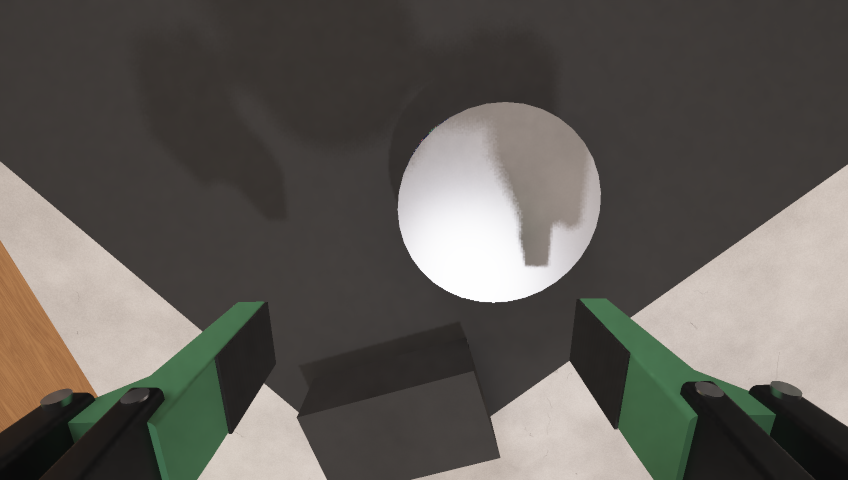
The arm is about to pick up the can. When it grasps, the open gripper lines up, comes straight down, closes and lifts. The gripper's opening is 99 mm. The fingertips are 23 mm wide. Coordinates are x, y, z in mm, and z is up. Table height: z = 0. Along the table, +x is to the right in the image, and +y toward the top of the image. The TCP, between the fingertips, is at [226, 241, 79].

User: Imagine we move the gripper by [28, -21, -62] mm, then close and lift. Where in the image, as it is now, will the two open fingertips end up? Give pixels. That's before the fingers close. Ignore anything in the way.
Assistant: [378, 306] and [574, 304]

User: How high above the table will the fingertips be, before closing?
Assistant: 17 mm

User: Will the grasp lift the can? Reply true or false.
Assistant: false

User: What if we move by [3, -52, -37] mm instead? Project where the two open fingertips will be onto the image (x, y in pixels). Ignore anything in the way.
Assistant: [322, 391] and [535, 388]

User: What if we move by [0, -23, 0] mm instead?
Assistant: [279, 391] and [565, 388]

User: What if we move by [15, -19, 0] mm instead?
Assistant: [322, 382] and [609, 379]

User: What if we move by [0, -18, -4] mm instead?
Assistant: [282, 372] and [562, 369]
